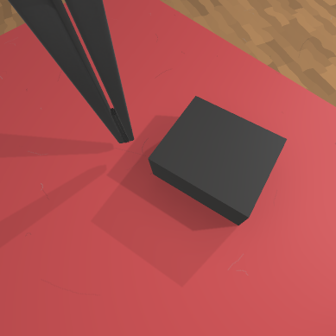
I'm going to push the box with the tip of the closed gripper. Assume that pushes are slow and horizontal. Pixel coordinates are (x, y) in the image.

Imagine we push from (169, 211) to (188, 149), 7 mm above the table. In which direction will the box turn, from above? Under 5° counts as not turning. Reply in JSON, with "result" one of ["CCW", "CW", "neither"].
{"result": "CW"}
